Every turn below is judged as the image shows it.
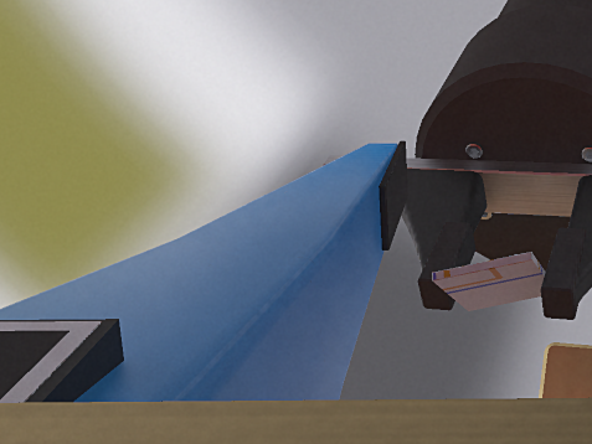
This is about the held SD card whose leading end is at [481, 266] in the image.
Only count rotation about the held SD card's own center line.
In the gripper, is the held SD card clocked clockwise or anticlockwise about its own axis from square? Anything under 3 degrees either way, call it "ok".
anticlockwise
